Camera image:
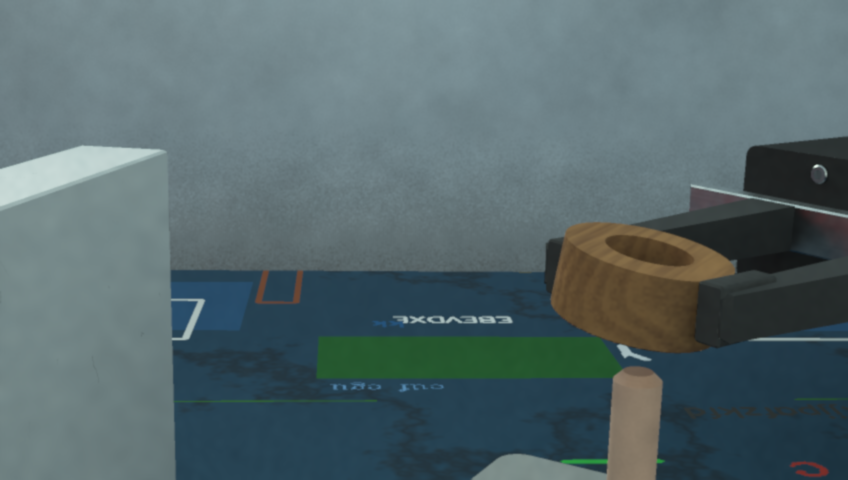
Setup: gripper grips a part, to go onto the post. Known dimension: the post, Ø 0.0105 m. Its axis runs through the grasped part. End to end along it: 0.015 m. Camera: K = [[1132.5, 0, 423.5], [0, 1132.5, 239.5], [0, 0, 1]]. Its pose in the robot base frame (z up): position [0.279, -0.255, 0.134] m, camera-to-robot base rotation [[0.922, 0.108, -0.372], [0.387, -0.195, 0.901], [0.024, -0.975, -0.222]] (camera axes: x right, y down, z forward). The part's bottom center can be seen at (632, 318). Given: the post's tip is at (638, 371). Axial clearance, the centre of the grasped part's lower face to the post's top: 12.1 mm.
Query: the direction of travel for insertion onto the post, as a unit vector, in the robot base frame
[0.00, 0.00, -1.00]
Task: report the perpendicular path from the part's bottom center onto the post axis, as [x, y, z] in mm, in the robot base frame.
[1.7, 1.5, 0.0]
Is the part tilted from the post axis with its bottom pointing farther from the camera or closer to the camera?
Farther
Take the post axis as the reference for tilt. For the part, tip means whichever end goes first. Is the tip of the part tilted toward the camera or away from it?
away
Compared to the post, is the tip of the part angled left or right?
Left.
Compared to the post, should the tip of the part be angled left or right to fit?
Right.
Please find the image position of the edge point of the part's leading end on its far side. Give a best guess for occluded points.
(635, 293)
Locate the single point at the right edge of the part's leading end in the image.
(716, 337)
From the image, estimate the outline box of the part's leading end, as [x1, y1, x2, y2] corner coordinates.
[550, 287, 715, 353]
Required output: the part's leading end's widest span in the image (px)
170
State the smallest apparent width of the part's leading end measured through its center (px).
54
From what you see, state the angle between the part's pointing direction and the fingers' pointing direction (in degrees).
86
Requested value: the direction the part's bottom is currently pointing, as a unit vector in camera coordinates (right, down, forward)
[-0.17, 0.94, 0.29]
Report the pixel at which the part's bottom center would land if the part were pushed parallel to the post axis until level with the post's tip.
(629, 372)
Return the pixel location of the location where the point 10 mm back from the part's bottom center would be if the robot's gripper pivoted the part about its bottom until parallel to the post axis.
(635, 272)
